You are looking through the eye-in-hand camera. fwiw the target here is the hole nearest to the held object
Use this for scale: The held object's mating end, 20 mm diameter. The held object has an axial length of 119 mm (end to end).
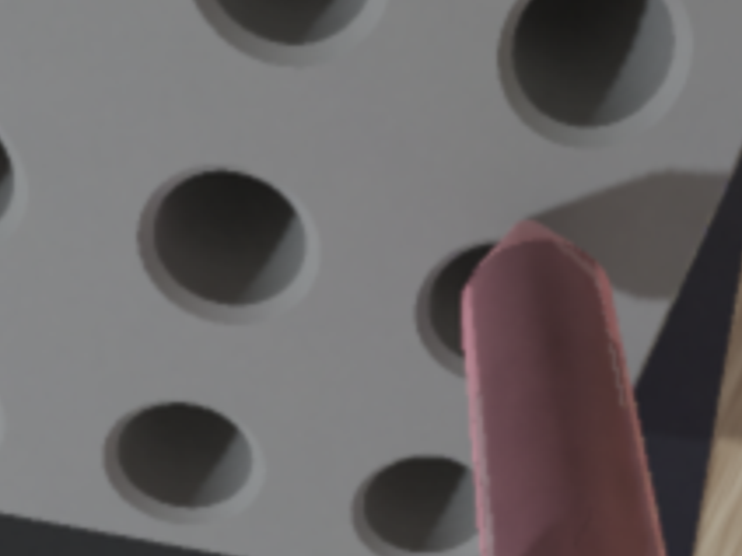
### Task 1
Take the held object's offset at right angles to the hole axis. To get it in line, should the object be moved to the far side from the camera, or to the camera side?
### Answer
To the far side from the camera, 13.0 mm.
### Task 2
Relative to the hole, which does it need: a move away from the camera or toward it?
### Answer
away
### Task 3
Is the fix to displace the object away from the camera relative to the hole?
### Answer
Yes
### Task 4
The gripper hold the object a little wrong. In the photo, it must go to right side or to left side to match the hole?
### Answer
Left side
